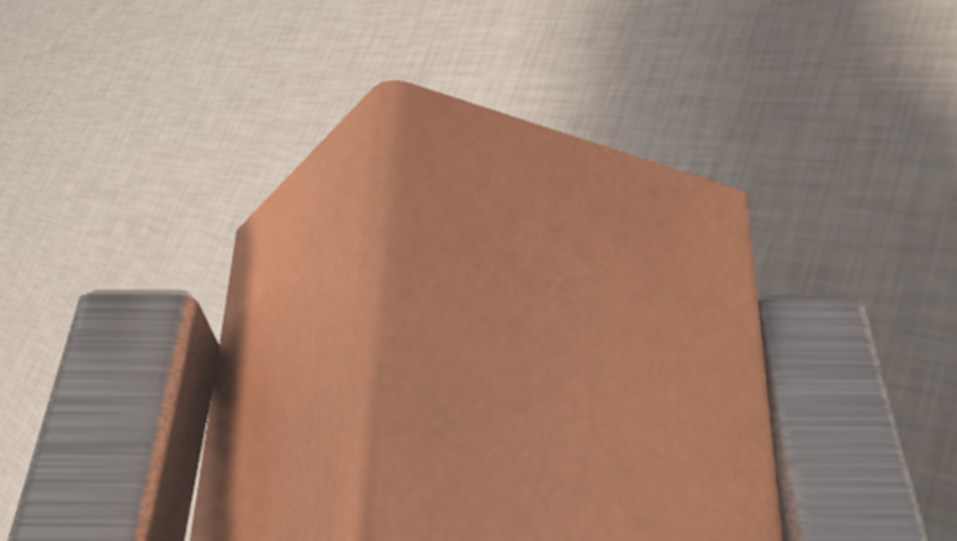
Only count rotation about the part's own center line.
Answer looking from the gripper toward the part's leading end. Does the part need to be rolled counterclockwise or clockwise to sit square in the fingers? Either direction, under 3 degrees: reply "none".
counterclockwise
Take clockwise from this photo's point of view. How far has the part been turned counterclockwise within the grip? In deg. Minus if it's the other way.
-30
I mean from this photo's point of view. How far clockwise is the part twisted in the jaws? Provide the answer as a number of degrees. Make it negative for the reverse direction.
30
